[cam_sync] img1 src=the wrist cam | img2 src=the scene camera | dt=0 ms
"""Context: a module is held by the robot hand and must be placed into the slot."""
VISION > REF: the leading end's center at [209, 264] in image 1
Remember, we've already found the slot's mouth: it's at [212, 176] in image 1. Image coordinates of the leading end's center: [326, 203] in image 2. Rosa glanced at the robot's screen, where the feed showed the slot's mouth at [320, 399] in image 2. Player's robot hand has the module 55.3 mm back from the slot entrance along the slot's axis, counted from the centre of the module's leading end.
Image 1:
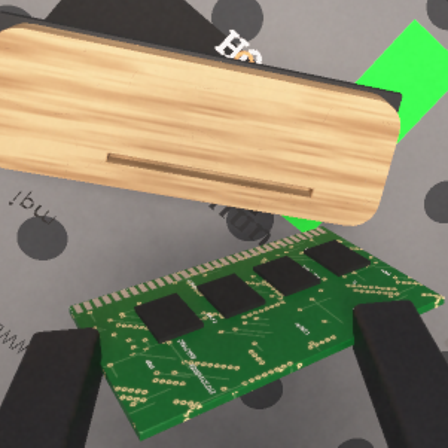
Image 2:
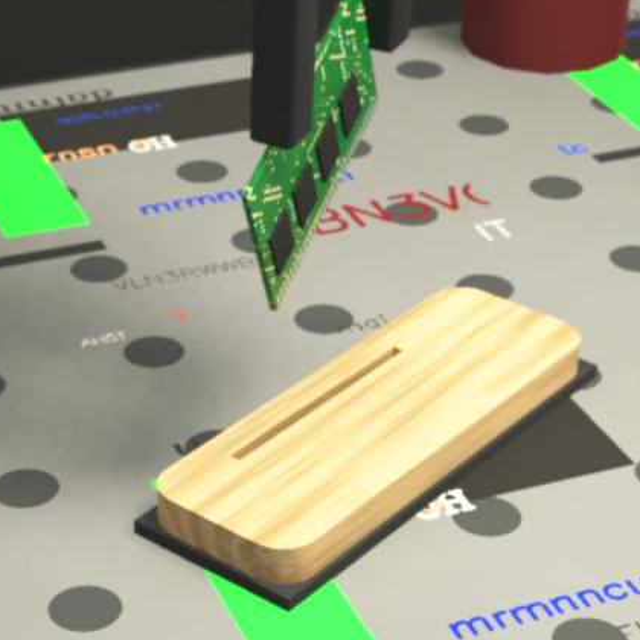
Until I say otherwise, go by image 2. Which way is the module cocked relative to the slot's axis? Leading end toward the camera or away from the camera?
away

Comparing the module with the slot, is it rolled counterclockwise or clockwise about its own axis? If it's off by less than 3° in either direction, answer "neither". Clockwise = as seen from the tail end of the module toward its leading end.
counterclockwise

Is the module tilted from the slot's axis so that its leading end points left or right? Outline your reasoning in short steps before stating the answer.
Leading end at [326, 203]
20 mm back along its center line: [315, 150]
If it were straight, that would be at [327, 127]
The difference has a component of 12.0 px left
At about 4.31 px/mm, that's 12.0 / 4.31 = 2.8 mm
Its tail end leans asin(2.8 / 20) = 8° that way, so its leading end points right
=> right
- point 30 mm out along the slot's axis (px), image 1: [212, 217]
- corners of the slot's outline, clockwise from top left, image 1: [107, 153], [313, 189], [311, 198], [106, 162]
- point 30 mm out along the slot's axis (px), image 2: [322, 296]
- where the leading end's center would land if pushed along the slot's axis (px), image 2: [321, 399]
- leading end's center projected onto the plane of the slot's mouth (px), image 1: [210, 176]

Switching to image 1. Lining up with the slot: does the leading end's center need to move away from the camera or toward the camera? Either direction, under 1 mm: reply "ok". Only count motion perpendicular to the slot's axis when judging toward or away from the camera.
ok
